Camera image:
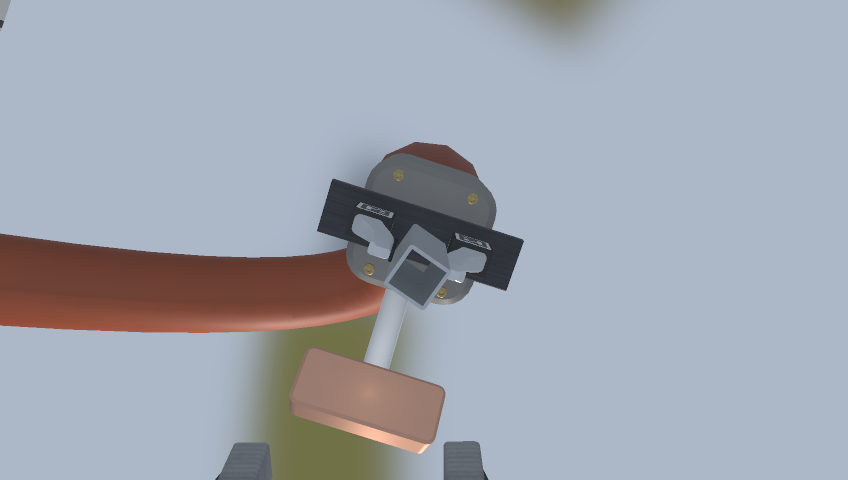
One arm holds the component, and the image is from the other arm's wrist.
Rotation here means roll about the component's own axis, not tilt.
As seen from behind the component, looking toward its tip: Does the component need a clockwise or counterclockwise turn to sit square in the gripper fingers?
clockwise
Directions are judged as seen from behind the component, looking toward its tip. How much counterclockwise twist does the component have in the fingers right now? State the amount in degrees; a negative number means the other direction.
17
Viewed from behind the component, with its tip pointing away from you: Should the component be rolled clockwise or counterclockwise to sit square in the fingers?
clockwise
